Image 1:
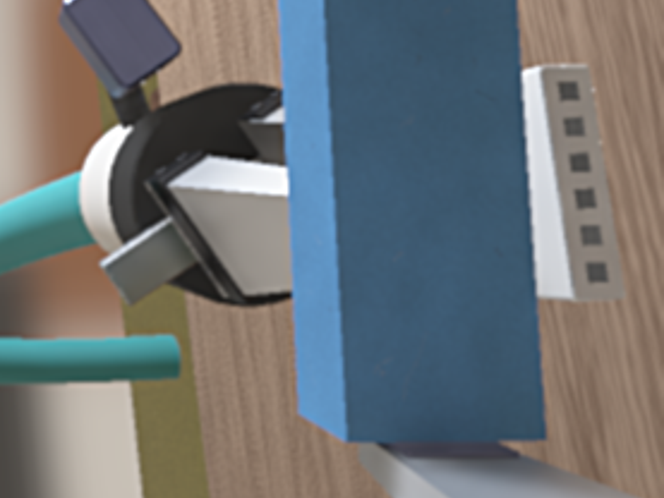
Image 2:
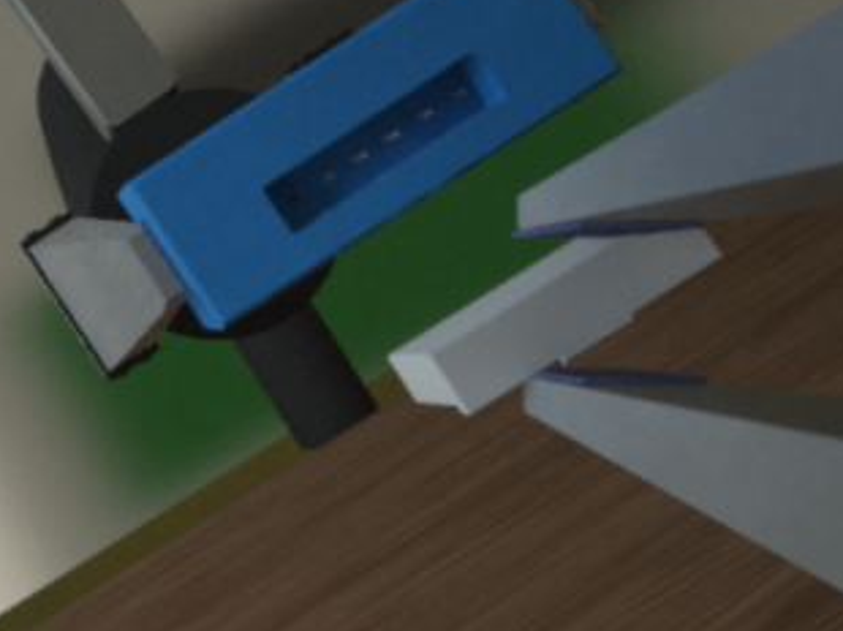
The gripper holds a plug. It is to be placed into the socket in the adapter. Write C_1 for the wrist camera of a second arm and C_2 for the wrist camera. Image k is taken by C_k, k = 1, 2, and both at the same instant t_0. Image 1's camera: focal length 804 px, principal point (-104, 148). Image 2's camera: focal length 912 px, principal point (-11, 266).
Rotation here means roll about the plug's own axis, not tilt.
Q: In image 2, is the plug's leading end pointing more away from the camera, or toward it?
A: Away

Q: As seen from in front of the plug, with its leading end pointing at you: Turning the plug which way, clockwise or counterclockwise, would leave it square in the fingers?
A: Counterclockwise
